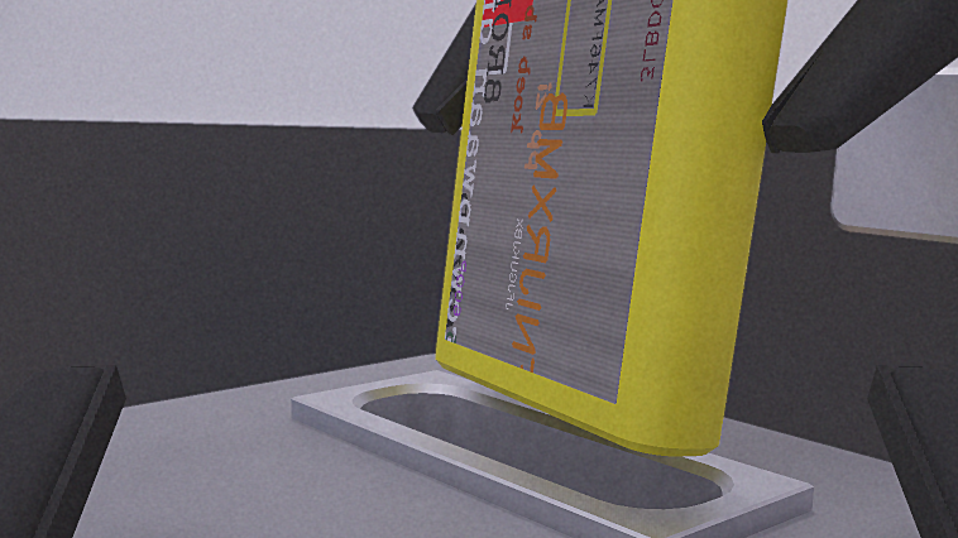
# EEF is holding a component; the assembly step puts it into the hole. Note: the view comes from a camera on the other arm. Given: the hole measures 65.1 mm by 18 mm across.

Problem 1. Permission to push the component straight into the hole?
Not yet. Swing the component's top 6° left and 5° toward the camera, pivoting on its bottom. Twist it 12° counterclockwise, as seen from its top. Move the component 5 mm left and 2 mm toward the camera. Then guide it straight in.
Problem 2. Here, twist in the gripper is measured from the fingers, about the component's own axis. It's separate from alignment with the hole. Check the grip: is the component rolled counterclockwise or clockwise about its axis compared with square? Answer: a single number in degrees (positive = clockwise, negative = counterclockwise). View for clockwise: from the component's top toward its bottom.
12
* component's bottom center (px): (556, 403)
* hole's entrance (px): (521, 435)
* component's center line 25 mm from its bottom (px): (579, 229)
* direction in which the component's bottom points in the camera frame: [-0.12, 0.98, 0.14]
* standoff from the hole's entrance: 4 mm
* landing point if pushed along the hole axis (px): (556, 431)
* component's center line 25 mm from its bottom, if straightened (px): (561, 228)
